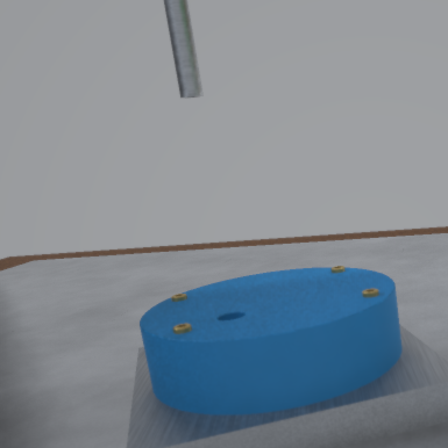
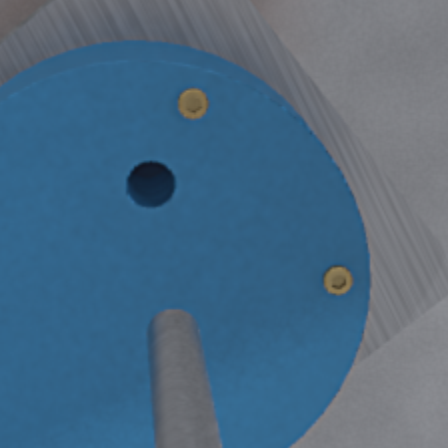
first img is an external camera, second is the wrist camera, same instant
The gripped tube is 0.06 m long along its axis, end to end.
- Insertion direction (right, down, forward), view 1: [0.11, 0.97, 0.23]
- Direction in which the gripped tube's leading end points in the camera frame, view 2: [-0.07, -0.24, 0.97]
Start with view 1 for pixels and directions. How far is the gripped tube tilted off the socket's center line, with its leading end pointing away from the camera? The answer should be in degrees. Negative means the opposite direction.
0.0
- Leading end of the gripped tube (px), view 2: (173, 334)
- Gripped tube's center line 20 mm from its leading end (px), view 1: (181, 36)
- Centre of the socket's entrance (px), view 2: (151, 185)
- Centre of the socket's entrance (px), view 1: (231, 316)
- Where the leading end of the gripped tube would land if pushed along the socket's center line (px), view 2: (153, 183)
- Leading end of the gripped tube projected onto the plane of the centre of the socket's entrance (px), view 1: (229, 316)
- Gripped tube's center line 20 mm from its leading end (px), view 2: (181, 396)
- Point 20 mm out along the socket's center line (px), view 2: (154, 212)
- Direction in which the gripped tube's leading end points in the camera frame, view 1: [0.11, 0.97, 0.23]
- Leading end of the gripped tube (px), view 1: (192, 96)
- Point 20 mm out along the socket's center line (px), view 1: (222, 264)
